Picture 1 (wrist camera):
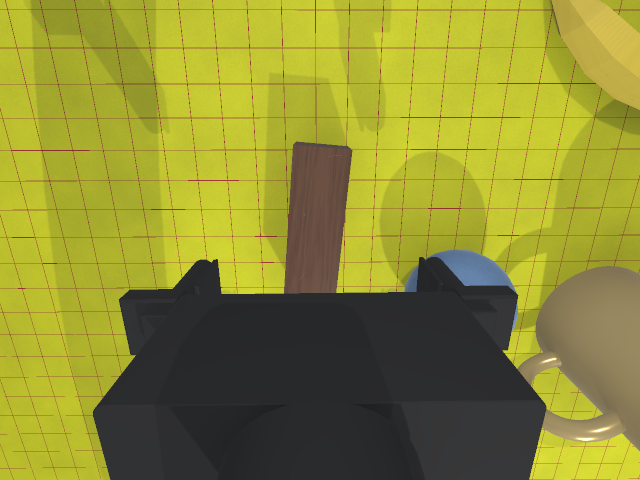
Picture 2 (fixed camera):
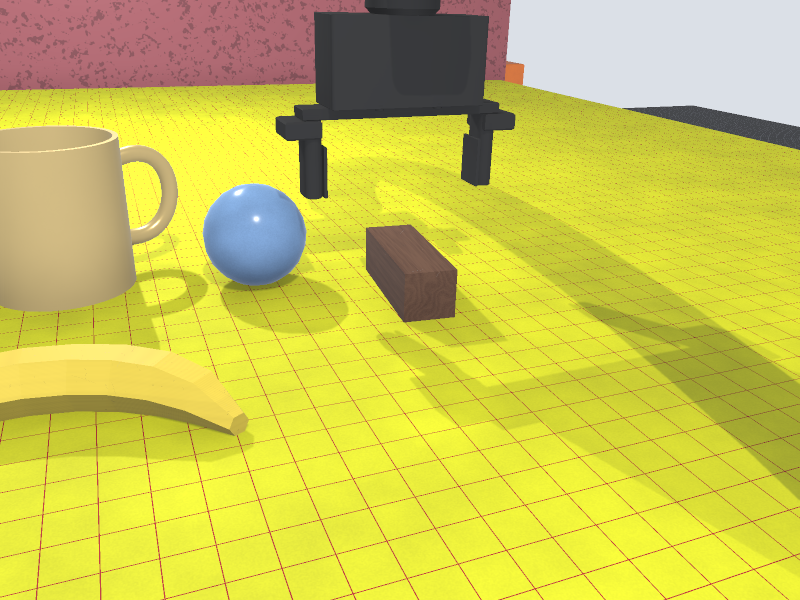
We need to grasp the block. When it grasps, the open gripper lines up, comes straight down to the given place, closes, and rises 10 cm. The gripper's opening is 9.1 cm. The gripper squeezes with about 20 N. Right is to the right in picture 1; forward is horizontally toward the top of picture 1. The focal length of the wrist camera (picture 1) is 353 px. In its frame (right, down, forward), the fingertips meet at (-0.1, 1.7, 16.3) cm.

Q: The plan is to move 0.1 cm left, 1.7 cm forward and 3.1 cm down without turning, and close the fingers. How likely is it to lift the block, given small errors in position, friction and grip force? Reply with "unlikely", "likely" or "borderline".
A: borderline

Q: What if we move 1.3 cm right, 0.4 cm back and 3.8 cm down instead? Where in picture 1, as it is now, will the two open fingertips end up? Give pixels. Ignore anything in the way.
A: (260, 255) and (420, 254)

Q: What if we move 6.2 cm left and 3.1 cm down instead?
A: (120, 254) and (288, 252)

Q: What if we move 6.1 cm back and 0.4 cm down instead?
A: (232, 380) and (405, 378)

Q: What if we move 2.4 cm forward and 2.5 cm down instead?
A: (228, 214) and (408, 212)

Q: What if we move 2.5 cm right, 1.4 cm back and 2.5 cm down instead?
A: (280, 282) and (448, 280)

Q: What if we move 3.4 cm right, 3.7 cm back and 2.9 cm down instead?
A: (298, 315) and (457, 313)

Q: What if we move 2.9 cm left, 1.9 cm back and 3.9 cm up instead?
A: (119, 370) and (363, 367)
